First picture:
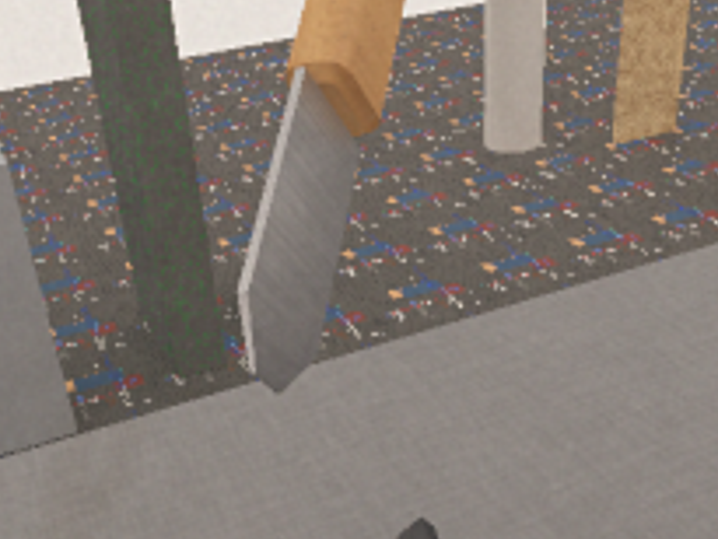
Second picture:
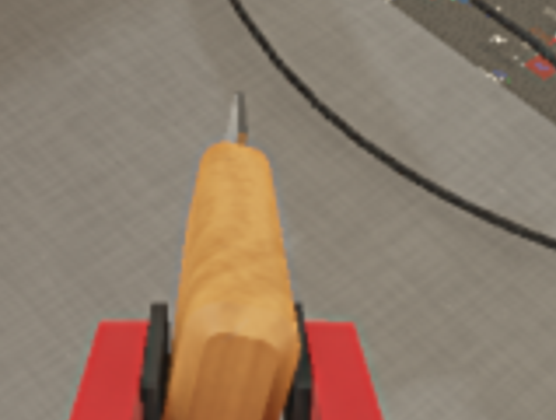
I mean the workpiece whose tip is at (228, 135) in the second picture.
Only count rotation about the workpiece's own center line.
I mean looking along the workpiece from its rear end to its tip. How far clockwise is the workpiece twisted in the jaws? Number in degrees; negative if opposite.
13
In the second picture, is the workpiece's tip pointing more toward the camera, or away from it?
away
